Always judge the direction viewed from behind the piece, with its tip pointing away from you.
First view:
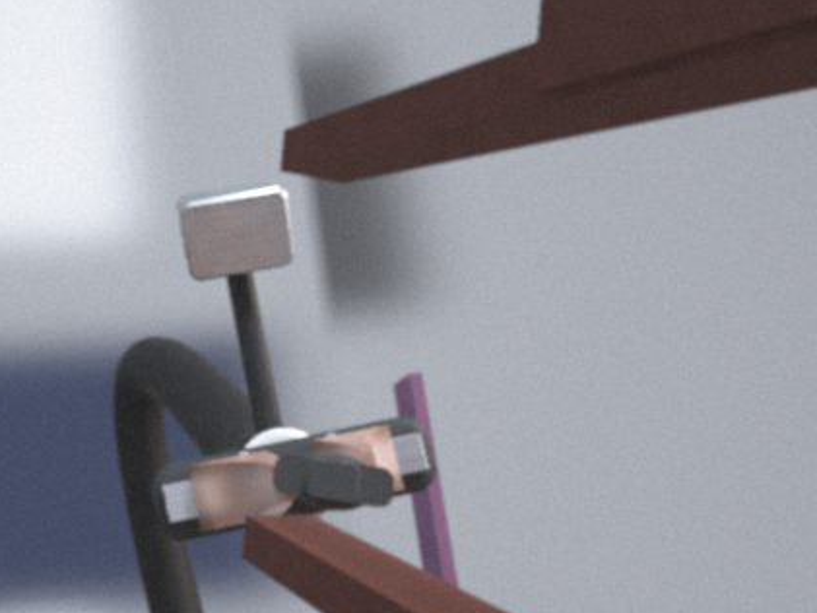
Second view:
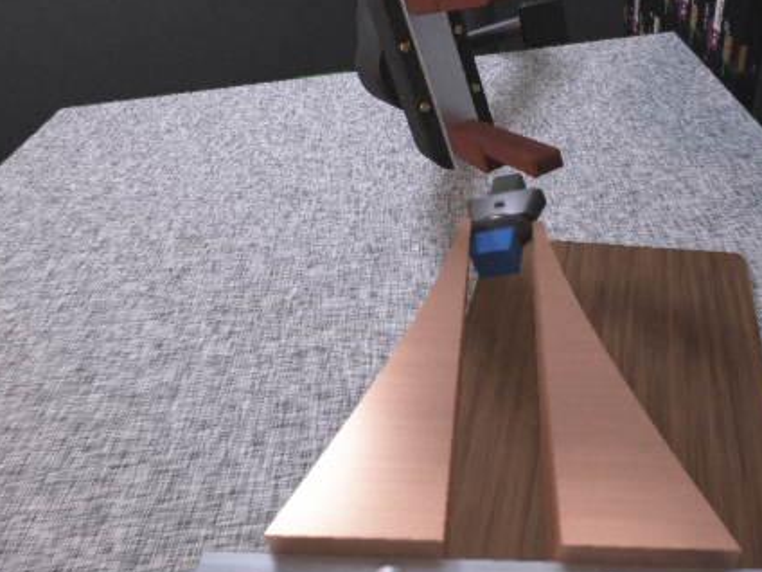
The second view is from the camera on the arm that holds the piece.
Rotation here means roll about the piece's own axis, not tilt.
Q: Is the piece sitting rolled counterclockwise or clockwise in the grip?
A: Counterclockwise

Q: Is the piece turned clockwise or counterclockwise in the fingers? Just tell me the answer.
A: Counterclockwise

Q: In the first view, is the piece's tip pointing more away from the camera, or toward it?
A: Toward
